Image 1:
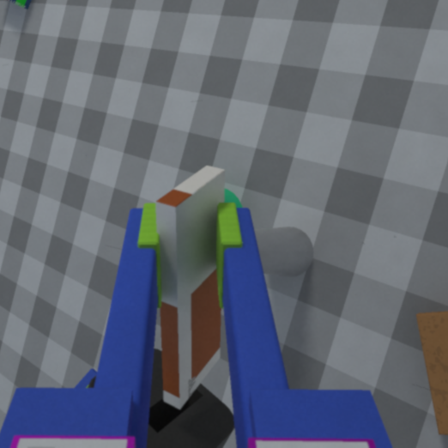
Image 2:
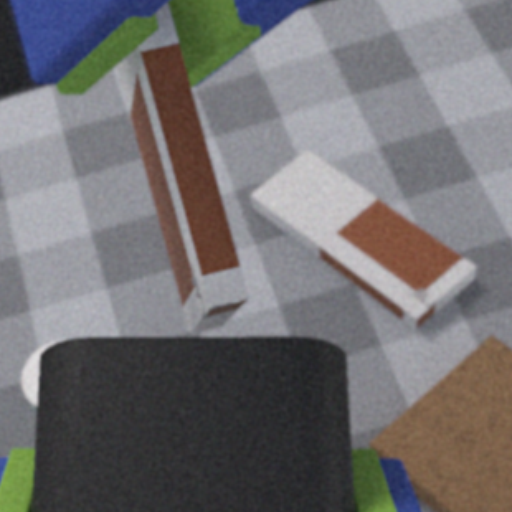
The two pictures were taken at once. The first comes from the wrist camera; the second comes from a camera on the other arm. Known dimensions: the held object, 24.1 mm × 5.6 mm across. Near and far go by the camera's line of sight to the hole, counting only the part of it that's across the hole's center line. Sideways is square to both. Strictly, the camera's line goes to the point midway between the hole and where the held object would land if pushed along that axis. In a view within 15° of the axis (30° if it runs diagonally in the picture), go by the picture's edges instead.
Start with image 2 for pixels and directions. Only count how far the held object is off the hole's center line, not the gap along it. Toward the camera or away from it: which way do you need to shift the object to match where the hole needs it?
Toward
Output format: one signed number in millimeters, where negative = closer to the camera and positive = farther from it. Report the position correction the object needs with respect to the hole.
-1
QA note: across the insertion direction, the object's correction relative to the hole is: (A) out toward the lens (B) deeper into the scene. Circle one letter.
A
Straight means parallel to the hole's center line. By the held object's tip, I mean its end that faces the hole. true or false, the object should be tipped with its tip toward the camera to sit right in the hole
true
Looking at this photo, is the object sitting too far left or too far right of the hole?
It's sitting too far right.
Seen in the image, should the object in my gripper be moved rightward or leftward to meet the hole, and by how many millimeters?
Leftward, 2 mm
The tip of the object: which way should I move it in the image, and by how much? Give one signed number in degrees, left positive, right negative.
15°
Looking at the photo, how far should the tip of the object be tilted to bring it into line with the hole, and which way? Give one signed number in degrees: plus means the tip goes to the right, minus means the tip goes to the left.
-15°
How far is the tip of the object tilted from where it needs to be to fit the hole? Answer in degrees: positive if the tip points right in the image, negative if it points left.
+15°
